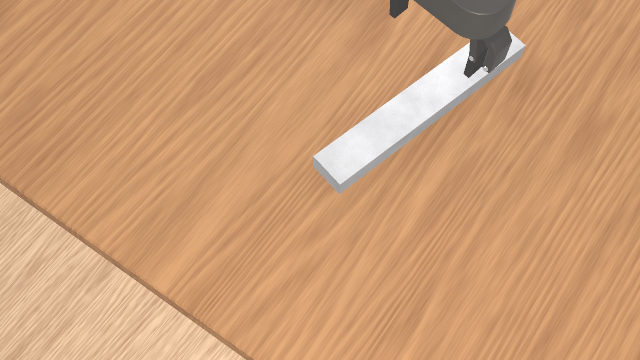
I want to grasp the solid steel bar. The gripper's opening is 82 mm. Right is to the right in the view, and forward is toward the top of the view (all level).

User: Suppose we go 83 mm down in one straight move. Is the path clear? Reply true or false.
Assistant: true
